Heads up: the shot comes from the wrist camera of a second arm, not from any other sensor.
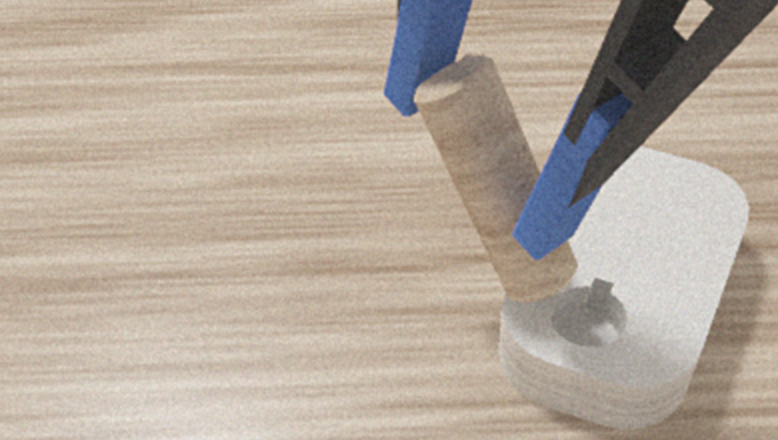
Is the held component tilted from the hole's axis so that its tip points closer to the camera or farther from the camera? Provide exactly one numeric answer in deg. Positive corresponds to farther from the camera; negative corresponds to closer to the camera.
-17

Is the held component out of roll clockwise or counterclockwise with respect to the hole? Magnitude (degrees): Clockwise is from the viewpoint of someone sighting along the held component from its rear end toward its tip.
counterclockwise, 3 deg

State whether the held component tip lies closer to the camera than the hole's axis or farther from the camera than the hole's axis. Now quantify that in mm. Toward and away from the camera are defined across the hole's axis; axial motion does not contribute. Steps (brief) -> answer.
Tip at (543, 282), hole at (588, 316)
Gap along the axis ≈ 5.0 mm
Pushed straight in, it lands at (541, 300)
Its miss has a component of 8.6 px farther from the camera
Scale that way ≈ 4.38 px/mm
Offset = 8.6 / 4.38 = 2.0 mm
Answer: farther, 2.0 mm

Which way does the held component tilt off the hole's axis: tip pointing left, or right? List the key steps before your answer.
Tip at (543, 282)
30 mm back along its center line: (473, 124)
If it were straight, that would be at (559, 145)
The difference has a component of 92.8 px left
At about 6.6 px/mm, that's 92.8 / 6.6 = 14.1 mm
Its rear end leans asin(14.1 / 30) = 28° that way, so its tip points right
Answer: right
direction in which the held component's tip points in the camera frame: [0.42, 0.72, 0.55]
